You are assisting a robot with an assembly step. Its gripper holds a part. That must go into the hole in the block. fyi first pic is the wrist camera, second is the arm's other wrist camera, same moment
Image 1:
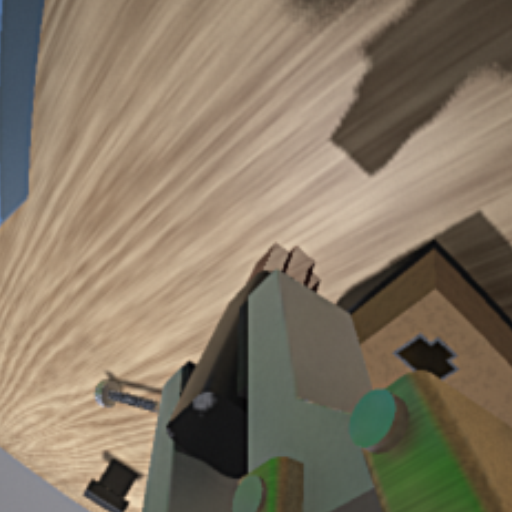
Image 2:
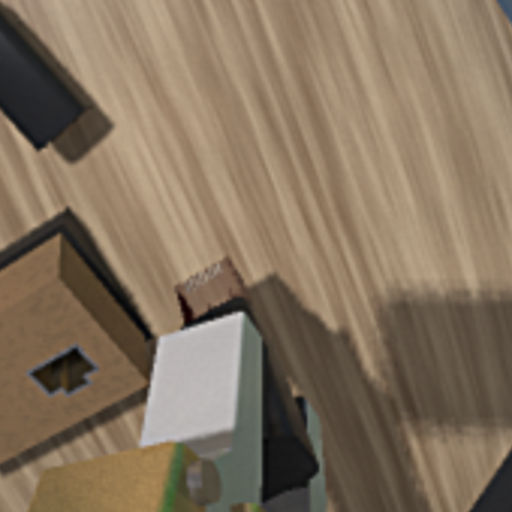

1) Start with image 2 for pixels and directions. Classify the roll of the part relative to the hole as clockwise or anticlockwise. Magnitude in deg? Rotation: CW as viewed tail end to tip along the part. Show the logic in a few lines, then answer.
Across its tip, its midline runs from (183, 296) to (235, 267)
Matched to the hole, that would run from (183, 296) to (235, 267)
So it's rolled about 0°
Answer: 0°
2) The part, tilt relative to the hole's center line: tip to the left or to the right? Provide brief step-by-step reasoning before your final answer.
Tip at (209, 282)
30 mm back along its center line: (243, 392)
If it were straight, that would be at (237, 386)
The difference has a component of 5.7 px to the right
At about 6.21 px/mm, that's 5.7 / 6.21 = 0.9 mm
Its tail end leans asin(0.9 / 30) = 2° that way, so its tip points to the left
Answer: left
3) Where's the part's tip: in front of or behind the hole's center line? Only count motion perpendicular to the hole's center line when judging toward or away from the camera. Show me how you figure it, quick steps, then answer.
Image 2: tip at (209, 282), hole at (62, 371)
Image 1: tip at (288, 270), hole at (426, 361)
Let g be the gap along the axis, d the offset away from image 2's camera, and s the offset to the right in image 2
s ≈ 31.3 mm
In image 2 it looks -17.5 mm out along the axis: 0.65 g + 0.75 d - 0.12 s = -17.5
In image 1 it looks -27.5 mm across the axis (right is positive): 0.97 d - 0.23 s = -27.5
Solving: g = 3.0 mm, d = -20.9 mm
Answer: in front
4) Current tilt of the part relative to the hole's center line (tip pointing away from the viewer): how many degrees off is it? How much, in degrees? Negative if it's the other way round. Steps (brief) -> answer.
If it were straight, the part would be seen about 34° from end-on
It's seen about 38° from end-on
Its tail end leans 38 - 34 = 4° away from the viewer, so its tip points toward the viewer
Answer: -4
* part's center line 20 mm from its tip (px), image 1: (267, 326)
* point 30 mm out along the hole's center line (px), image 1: (421, 467)
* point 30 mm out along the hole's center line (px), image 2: (62, 479)
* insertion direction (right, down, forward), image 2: [-0.19, -0.57, 0.80]
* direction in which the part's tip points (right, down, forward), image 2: [-0.22, -0.61, 0.76]
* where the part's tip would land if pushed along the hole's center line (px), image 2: (207, 273)
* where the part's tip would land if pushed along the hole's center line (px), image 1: (291, 262)
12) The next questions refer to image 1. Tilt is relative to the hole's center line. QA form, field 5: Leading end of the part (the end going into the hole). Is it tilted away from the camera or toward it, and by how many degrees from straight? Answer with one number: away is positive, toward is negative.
3°
